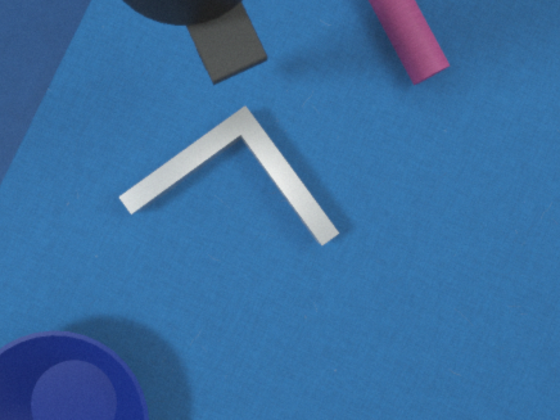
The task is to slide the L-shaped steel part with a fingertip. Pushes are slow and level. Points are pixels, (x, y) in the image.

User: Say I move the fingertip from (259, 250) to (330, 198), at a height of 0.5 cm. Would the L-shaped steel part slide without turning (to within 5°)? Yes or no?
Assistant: No
